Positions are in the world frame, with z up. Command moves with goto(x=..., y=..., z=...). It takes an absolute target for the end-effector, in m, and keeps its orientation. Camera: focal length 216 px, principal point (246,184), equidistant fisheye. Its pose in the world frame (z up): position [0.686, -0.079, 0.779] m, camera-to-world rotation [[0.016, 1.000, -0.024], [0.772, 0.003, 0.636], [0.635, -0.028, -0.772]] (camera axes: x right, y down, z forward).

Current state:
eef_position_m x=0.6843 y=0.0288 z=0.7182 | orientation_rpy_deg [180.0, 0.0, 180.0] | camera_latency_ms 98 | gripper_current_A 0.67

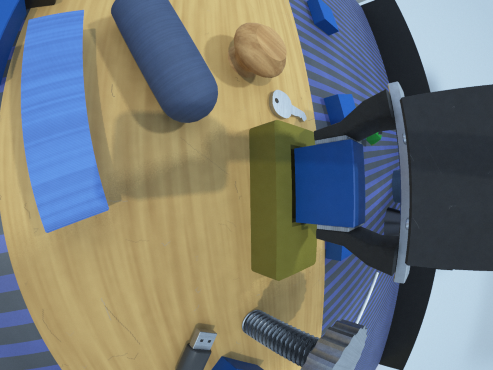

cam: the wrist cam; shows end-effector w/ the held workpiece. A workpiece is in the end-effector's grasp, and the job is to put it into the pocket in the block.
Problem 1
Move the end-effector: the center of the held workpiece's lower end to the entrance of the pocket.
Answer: goto(x=0.6844, y=0.0288, z=0.7180)
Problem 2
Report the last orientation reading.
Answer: [180.0, 0.0, 180.0]
